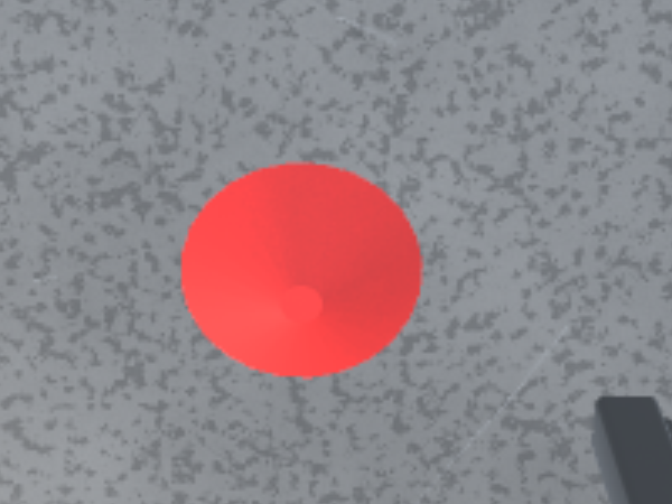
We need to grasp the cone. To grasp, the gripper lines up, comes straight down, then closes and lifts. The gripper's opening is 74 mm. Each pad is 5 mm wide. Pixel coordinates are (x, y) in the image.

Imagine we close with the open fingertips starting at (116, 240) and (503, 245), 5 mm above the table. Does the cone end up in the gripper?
No
